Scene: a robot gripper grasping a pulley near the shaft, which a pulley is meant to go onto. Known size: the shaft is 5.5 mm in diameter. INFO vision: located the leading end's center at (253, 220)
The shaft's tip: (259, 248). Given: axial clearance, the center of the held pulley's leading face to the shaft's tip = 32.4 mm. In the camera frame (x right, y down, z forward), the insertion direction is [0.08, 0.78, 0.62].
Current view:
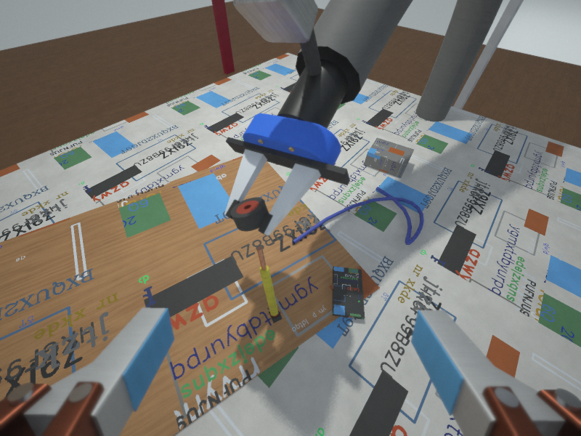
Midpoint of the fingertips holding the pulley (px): (245, 225)
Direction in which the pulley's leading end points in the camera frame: [0.26, 0.81, 0.52]
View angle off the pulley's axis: 59.7°
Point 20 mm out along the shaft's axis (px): (256, 233)
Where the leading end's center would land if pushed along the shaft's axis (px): (259, 245)
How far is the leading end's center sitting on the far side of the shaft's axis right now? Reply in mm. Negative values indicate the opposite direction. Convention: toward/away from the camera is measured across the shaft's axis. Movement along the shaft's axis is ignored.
3.7
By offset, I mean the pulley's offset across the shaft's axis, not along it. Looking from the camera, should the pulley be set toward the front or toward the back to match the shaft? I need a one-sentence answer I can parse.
It should be set toward the front.
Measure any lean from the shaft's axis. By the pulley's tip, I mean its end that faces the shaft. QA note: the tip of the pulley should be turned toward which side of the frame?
Left
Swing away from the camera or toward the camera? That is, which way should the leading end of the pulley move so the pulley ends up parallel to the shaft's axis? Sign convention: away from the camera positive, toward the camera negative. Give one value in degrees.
8.2
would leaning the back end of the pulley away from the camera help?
no
